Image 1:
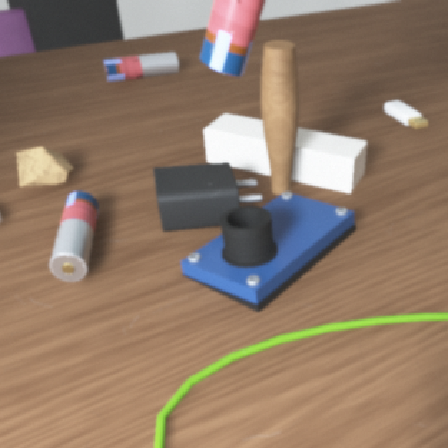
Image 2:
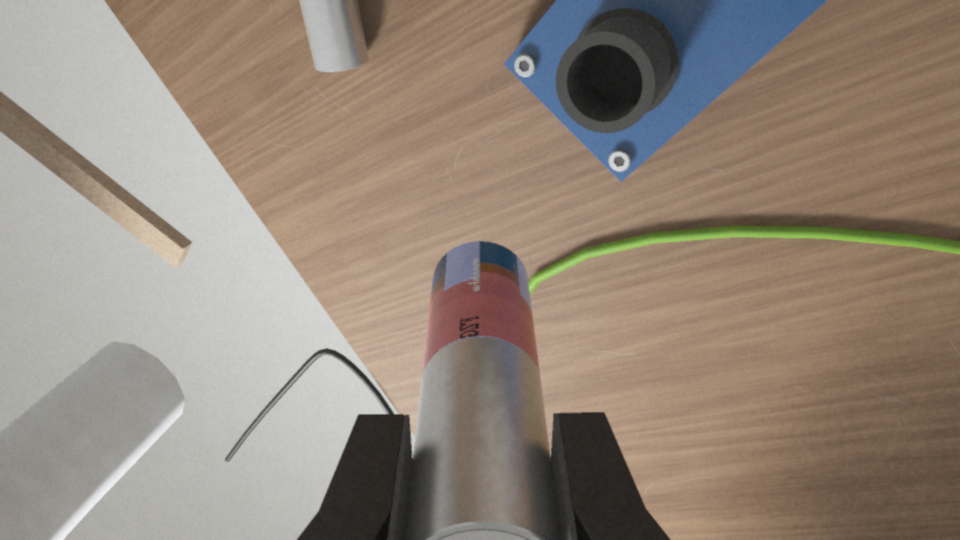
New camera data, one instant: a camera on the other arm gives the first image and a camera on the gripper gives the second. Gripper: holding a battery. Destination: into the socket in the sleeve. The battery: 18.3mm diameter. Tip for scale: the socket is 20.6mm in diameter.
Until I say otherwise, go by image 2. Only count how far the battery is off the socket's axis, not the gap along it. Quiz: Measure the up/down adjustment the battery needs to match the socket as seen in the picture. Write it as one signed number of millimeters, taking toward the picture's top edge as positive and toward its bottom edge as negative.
+17 mm
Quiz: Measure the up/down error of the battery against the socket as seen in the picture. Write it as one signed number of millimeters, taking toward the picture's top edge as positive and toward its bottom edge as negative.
-17 mm
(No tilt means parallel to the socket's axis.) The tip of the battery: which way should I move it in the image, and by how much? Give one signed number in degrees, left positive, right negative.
-24°
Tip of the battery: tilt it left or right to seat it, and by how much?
Right by 24°
